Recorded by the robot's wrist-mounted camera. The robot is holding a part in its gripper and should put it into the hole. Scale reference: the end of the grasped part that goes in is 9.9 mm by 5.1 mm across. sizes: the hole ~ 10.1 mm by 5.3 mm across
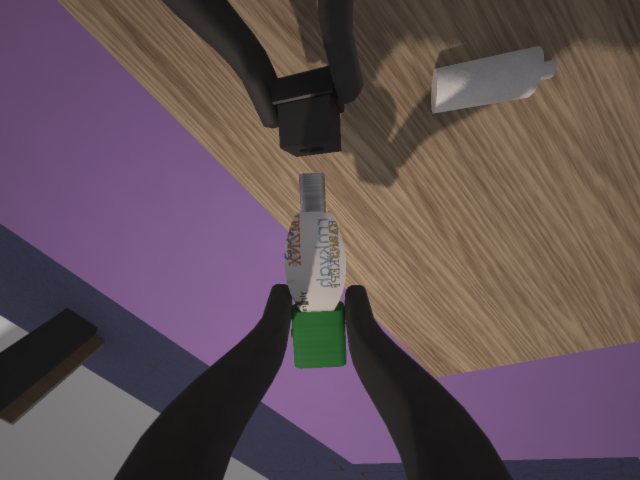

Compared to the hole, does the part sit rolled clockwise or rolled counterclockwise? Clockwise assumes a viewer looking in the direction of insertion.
Clockwise

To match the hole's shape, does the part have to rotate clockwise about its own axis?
No

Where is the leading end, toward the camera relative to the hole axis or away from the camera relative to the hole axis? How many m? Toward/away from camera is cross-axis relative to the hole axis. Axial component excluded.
Toward, 0.002 m

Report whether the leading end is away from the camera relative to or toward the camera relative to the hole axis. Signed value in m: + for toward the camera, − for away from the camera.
0.002

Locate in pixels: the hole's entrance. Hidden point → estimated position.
(311, 149)

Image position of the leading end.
(311, 174)

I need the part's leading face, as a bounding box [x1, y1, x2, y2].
[299, 172, 323, 175]

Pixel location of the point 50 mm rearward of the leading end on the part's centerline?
(317, 300)

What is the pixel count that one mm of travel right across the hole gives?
2.6

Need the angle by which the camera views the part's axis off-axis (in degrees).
81°

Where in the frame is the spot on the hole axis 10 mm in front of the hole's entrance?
(313, 176)

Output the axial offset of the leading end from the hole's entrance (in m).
0.010 m

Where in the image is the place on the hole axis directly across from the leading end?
(313, 174)

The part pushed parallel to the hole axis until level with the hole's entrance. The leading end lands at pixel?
(310, 148)

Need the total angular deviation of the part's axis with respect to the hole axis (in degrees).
1°
